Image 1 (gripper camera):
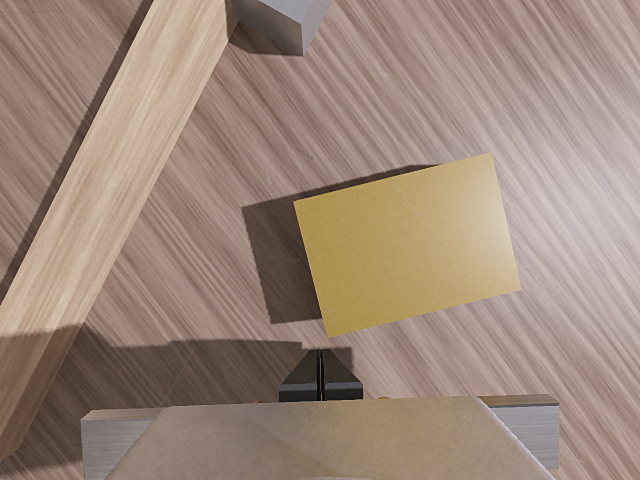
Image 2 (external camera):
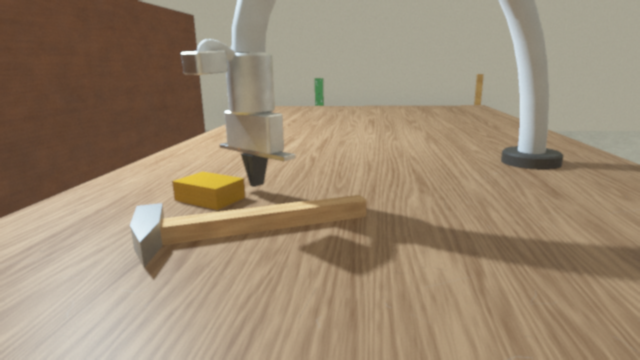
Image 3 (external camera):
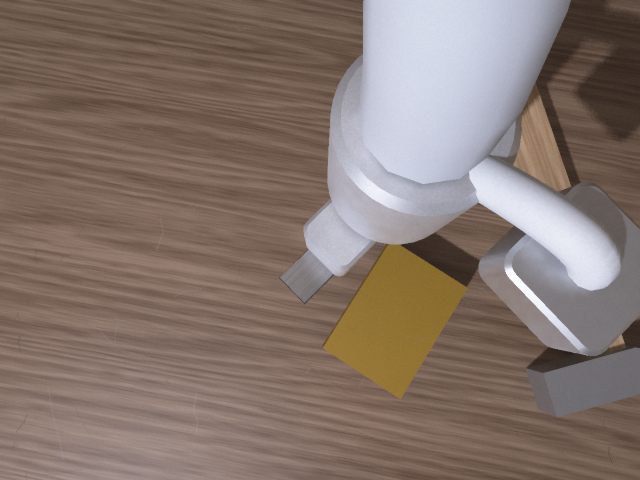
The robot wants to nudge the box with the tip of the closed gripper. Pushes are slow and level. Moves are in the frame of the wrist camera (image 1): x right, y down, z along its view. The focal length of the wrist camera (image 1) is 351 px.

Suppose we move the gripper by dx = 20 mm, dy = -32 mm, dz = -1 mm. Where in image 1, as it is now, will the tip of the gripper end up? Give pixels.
(370, 290)

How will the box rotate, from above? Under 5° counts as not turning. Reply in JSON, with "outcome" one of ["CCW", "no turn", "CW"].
{"outcome": "CW"}
